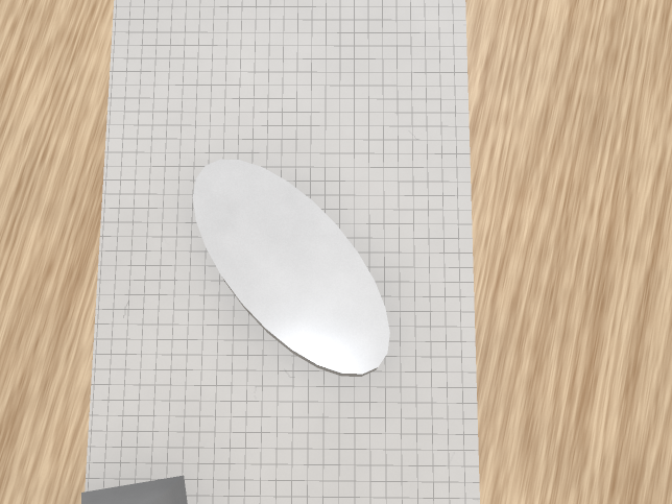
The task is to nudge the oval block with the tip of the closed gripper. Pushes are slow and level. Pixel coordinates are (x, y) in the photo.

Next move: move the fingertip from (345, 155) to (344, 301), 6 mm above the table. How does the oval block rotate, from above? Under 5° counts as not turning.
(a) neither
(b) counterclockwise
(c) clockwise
c
